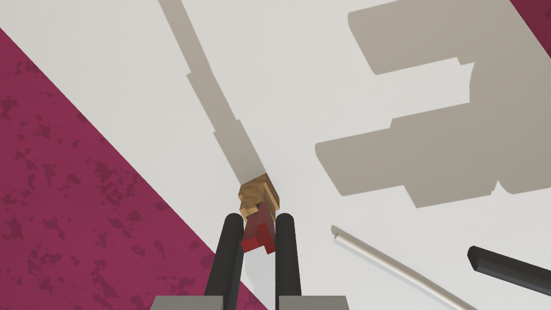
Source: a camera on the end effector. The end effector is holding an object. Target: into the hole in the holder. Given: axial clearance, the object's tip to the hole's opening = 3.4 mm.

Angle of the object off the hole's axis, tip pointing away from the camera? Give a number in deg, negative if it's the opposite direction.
11
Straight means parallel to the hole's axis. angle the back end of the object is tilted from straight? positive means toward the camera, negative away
+11°
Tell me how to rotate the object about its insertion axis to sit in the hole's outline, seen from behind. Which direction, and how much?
Counterclockwise, 5 degrees
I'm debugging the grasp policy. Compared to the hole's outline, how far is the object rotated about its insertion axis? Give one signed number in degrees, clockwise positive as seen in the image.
5°
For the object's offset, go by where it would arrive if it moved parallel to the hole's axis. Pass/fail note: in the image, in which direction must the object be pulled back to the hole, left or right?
Left
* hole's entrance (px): (257, 215)
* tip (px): (260, 215)
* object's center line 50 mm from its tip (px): (257, 233)
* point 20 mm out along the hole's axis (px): (255, 229)
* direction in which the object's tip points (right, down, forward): [-0.02, 0.00, 1.00]
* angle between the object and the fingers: 15°
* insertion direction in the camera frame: [-0.01, -0.19, 0.98]
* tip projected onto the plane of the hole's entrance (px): (260, 213)
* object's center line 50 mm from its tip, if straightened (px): (256, 256)
